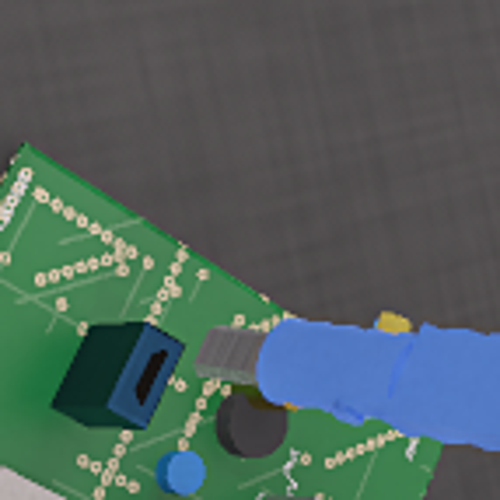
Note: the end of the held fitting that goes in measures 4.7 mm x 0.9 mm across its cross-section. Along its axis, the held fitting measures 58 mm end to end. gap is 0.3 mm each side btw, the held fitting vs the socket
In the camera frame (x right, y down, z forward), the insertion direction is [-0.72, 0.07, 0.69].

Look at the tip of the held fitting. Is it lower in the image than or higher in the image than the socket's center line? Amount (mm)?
higher, 2.1 mm
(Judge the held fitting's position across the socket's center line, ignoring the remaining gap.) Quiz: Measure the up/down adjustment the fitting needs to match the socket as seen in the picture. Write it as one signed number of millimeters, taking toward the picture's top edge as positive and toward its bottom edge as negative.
-2.1 mm
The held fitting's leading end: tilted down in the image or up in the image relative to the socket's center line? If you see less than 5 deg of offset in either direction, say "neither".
up
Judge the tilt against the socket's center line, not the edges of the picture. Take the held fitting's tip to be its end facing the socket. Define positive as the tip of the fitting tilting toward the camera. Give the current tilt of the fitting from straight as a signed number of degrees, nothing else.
10.7
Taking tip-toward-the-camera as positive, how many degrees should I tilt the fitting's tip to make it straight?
-10.7 degrees
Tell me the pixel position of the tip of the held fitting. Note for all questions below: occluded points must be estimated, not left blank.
x=204, y=348
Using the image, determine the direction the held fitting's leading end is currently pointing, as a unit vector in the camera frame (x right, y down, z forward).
[-0.84, -0.07, 0.55]
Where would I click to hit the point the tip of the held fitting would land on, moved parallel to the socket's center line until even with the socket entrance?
x=138, y=350
